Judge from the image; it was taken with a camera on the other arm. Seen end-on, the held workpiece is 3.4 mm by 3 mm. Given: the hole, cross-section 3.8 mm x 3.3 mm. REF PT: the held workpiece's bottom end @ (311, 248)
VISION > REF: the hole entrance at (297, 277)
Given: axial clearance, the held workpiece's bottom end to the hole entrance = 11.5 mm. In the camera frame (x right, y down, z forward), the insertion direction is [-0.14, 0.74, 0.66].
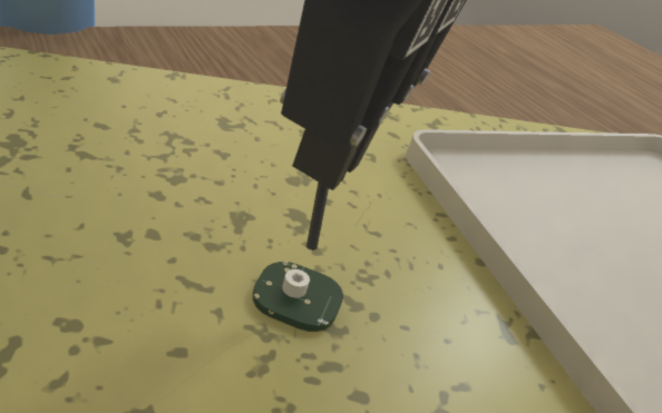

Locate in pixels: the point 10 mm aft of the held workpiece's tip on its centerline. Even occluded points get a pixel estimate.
(317, 217)

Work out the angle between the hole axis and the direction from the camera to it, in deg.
48

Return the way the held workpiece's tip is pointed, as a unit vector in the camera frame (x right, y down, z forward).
[-0.13, 0.92, 0.36]

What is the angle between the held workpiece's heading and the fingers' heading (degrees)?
24

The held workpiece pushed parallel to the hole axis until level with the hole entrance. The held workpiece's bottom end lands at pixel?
(303, 275)

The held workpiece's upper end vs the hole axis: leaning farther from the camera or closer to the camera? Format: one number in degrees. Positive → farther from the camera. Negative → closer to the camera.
20

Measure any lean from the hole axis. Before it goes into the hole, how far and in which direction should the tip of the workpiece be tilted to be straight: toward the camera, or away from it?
20° away from the camera

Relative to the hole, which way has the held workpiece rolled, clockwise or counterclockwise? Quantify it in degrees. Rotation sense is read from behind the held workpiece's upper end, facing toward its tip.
Can't tell exactly from this view: probably between 10° clockwise and 27° counterclockwise. A closer look or another angle would help.

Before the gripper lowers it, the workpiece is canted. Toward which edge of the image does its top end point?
Left

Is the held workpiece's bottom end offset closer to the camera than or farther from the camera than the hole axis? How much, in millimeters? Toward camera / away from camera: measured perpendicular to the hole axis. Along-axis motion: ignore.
1.6 mm farther
